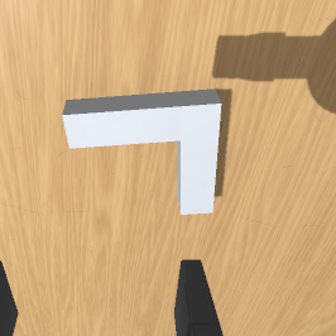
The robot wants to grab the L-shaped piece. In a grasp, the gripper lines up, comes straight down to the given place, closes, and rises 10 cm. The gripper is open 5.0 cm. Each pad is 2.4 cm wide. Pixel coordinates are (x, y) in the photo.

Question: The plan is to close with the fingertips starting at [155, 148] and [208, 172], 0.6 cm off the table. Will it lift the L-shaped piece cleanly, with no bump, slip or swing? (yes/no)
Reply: no
